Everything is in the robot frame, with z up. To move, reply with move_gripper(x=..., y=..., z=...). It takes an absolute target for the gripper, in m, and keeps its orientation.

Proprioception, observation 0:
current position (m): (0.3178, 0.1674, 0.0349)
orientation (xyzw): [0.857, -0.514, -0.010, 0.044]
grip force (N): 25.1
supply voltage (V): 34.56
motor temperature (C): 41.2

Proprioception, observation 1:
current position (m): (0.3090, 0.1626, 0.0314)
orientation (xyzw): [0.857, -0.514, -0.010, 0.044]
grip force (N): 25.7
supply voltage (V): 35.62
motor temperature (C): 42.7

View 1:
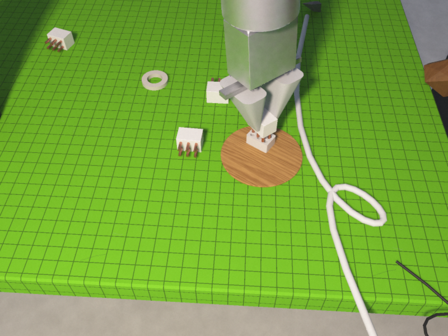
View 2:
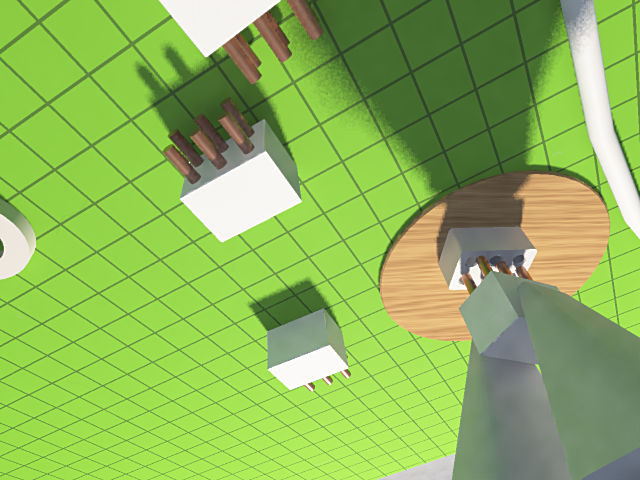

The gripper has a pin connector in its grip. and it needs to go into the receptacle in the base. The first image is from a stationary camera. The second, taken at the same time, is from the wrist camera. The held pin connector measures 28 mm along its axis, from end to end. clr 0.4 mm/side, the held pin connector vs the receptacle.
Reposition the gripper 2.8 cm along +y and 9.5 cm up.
move_gripper(x=0.3090, y=0.1906, z=0.1264)
